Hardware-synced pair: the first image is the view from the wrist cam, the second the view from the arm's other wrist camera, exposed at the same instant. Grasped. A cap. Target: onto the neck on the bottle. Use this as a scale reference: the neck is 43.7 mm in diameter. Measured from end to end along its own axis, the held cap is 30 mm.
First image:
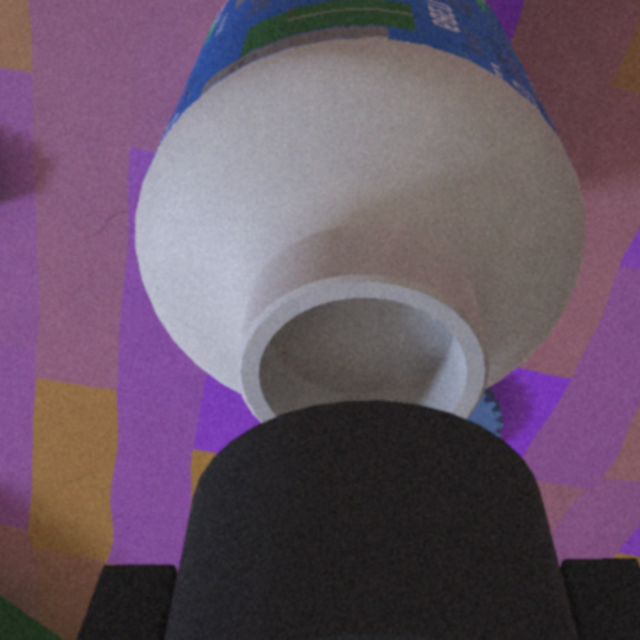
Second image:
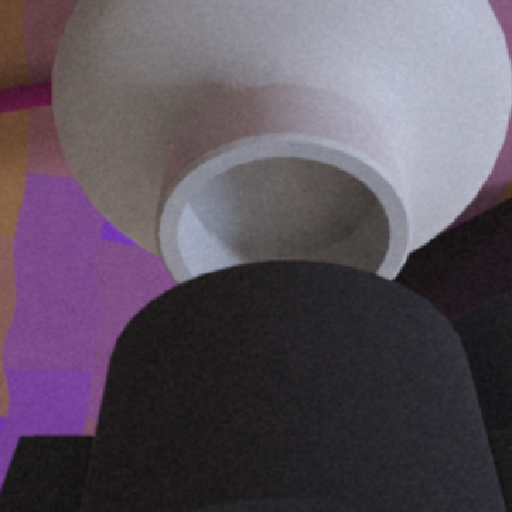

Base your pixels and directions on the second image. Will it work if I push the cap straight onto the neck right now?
Yes. It's lined up and straight, so guide it straight on.
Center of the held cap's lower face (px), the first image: (366, 521)
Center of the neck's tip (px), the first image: (362, 379)
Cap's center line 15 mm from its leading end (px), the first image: (368, 624)
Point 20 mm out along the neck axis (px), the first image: (364, 472)
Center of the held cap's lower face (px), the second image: (287, 385)
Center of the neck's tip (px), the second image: (283, 241)
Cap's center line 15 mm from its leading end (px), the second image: (289, 490)
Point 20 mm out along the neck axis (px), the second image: (285, 336)
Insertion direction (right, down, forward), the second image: [0.01, -0.57, 0.82]
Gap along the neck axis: 28.6 mm
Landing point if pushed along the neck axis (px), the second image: (283, 241)
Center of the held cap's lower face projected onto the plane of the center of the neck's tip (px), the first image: (362, 379)
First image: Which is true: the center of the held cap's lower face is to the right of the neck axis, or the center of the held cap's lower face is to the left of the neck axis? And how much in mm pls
0.0 mm
